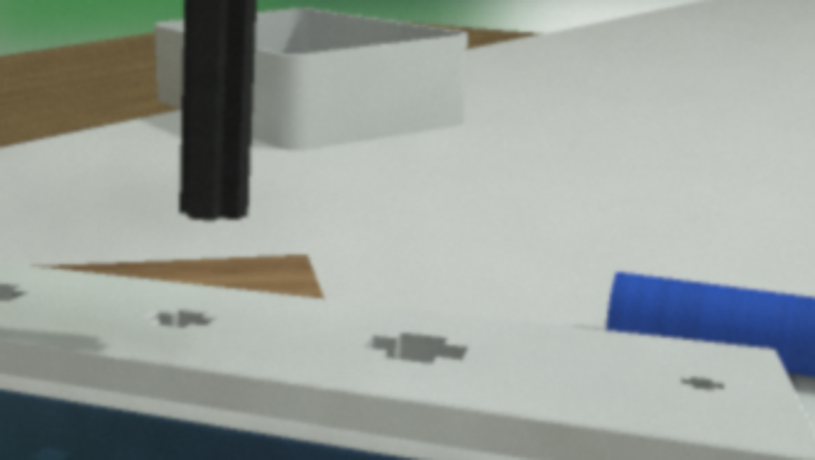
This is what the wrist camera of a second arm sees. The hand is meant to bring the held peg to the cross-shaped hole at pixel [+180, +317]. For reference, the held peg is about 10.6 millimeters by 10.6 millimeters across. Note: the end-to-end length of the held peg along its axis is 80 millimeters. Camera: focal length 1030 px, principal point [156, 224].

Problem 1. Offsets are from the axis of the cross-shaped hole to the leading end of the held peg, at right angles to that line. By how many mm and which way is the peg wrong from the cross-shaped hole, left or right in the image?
5.6 mm right
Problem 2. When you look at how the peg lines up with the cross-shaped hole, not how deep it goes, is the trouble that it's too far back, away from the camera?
No
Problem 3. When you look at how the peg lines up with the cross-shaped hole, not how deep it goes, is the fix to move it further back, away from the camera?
Yes
